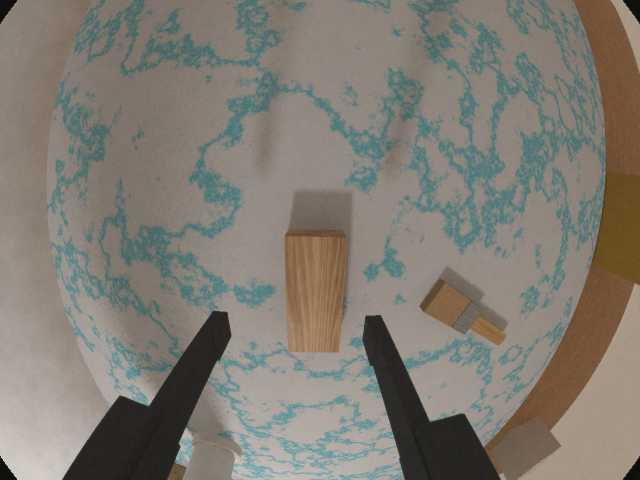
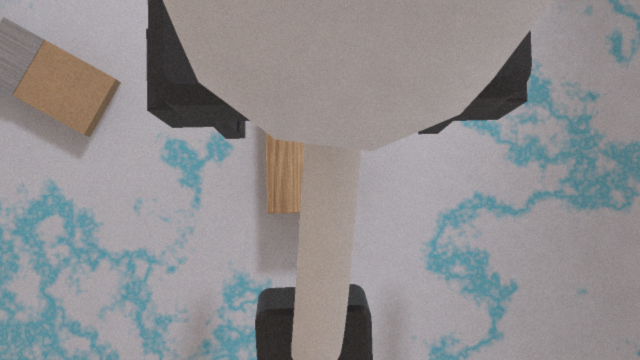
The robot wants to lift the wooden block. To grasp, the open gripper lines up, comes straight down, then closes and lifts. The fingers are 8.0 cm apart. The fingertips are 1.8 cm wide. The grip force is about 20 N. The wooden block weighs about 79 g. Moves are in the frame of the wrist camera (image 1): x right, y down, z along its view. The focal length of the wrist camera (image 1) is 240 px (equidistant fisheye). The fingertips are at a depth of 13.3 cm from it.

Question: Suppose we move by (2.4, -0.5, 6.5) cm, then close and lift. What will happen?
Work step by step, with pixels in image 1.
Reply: Open fingertips: (284, 294) and (377, 295)
Their height above the table: 1.6 cm
Way in: clear.
The fingers overlap it by 1.1 cm from their tips.
Width at the pads: 4.4 cm
Once gripped, the pads press on it head-on.
Weight: about 79 g
Center of mass: (314, 294), 0.1 cm horizontally from the middle of where it's gripped
The pads can hold that.
Answer: It's held firmly, and lifts cleanly.

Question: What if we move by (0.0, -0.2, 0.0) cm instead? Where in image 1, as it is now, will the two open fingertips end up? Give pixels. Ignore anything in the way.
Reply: (230, 320) and (364, 324)

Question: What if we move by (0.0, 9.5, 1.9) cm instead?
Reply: (252, 419) and (352, 422)

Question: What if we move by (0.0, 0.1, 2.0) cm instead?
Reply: (239, 315) and (358, 318)

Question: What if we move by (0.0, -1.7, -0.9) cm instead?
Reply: (221, 300) and (367, 304)

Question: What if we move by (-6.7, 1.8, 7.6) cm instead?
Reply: (196, 310) and (275, 316)

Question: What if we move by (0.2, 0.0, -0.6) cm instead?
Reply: (229, 327) and (369, 331)

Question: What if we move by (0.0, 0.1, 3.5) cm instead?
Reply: (246, 309) and (355, 311)

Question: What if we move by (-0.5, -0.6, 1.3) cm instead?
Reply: (229, 308) and (353, 312)
